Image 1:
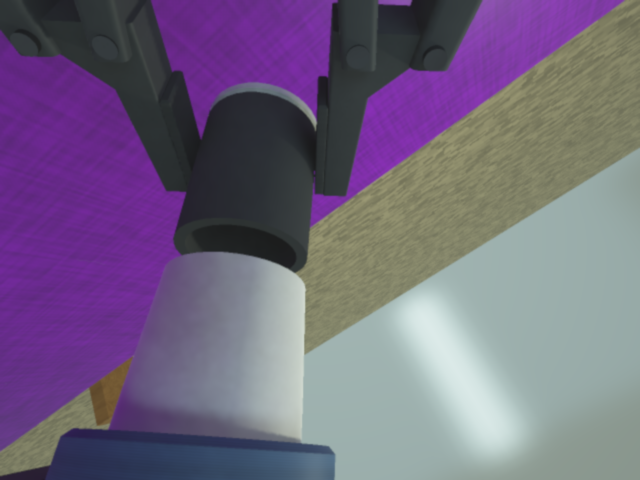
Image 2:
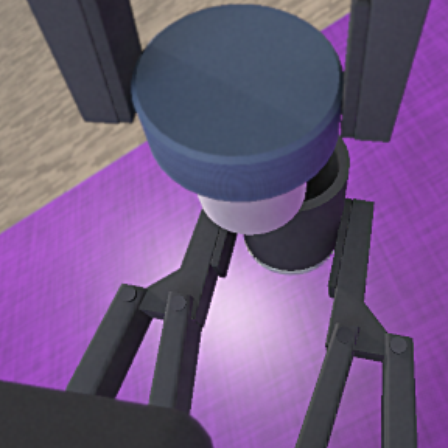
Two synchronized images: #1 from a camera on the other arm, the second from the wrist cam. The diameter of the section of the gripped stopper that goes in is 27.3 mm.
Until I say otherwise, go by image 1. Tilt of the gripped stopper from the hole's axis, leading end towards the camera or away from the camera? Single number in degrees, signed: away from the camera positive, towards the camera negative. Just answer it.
0
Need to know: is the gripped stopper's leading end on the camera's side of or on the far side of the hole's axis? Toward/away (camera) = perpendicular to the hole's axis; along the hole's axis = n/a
camera's side
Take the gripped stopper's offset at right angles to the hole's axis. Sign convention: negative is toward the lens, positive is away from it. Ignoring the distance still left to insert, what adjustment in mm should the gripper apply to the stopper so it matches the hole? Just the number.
20.9
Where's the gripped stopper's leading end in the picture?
x=236, y=283
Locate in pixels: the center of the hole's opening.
x=241, y=253
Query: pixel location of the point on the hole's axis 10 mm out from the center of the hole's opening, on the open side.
x=235, y=290
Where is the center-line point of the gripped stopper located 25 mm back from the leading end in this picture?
x=208, y=437
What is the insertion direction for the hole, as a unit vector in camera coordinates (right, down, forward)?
[0.06, -0.87, 0.49]
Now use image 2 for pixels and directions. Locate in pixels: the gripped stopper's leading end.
x=252, y=187
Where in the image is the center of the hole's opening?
x=291, y=160
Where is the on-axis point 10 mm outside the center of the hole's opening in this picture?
x=290, y=139
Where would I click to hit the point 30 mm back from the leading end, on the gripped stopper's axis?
x=242, y=107
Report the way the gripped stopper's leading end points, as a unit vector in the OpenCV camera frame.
[-0.05, 0.50, 0.86]
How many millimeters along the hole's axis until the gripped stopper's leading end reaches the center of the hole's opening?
16.4 mm
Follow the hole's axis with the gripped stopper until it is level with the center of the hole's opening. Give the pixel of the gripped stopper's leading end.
x=256, y=219
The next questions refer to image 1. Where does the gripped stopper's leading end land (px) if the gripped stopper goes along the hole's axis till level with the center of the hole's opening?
x=249, y=209
